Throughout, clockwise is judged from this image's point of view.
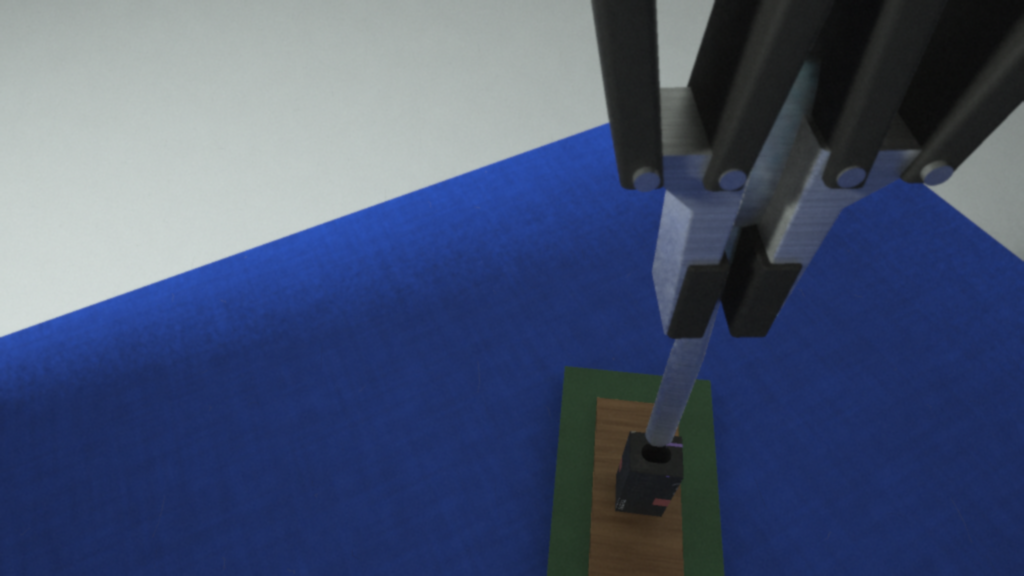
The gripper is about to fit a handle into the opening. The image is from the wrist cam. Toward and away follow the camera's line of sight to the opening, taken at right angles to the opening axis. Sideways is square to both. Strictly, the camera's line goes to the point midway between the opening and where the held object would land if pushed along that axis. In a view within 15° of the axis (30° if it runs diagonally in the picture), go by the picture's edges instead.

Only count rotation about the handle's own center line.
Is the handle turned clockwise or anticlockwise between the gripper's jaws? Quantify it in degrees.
clockwise, 9°

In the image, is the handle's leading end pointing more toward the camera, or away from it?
away

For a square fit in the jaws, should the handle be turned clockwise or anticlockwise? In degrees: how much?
anticlockwise, 9°
